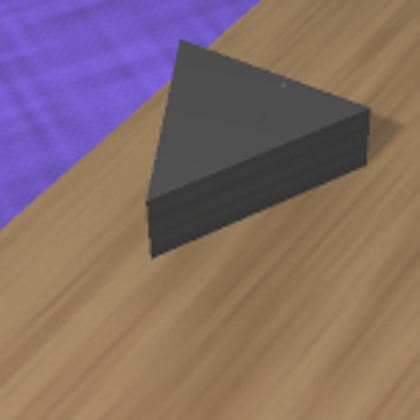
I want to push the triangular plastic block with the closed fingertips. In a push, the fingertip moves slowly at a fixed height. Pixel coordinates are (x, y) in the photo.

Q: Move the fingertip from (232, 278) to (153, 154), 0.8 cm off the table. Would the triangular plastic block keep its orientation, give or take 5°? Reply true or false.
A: false
